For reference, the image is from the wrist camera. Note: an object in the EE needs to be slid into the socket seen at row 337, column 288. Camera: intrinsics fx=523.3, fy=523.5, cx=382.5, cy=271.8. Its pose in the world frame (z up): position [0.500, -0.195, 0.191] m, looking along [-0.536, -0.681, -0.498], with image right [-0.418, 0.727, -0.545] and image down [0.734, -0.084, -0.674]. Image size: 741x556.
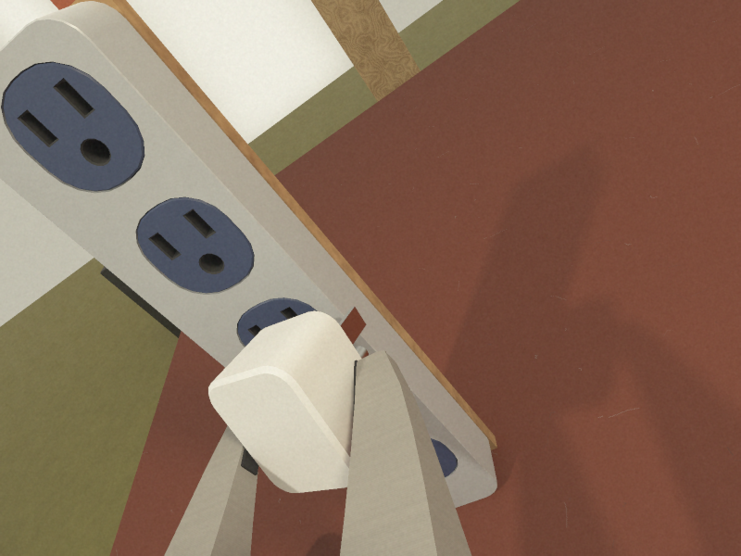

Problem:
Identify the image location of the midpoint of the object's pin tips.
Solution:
(351, 335)

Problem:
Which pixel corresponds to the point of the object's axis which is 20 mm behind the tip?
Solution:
(319, 380)

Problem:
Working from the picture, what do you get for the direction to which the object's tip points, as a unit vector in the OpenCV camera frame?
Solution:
[0.35, -0.48, 0.80]

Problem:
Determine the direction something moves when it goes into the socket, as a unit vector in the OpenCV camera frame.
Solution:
[-0.01, -0.59, 0.81]

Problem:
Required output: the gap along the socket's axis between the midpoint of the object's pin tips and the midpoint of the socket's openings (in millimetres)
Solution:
7.4

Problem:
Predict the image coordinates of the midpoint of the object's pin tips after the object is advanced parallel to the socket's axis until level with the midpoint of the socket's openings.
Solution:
(352, 318)

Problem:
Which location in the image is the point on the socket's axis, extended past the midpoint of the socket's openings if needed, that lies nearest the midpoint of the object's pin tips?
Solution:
(284, 354)

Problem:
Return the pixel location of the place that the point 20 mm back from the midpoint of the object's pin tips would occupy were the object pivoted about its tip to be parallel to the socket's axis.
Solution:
(348, 389)

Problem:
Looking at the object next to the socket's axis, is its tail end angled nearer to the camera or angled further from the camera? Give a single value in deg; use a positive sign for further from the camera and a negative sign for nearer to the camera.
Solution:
-1

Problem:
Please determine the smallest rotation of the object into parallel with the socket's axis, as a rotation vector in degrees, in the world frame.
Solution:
[-8, 14, 15]

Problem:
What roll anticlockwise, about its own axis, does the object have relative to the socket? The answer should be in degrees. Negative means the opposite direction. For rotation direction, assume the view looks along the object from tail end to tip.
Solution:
0

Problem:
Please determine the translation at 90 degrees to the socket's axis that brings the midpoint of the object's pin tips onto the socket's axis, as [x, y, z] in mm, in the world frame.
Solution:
[10.6, -17.8, 4.5]

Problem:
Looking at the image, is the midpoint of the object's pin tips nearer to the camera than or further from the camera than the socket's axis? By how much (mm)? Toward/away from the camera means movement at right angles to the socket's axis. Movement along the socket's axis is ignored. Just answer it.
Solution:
10.7 mm nearer

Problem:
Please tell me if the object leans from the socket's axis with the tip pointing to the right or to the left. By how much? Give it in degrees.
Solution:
22 degrees right

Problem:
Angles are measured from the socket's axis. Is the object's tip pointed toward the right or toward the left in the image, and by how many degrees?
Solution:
Toward the right, 22°

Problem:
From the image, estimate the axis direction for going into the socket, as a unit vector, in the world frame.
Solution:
[-0.86, -0.51, 0.00]
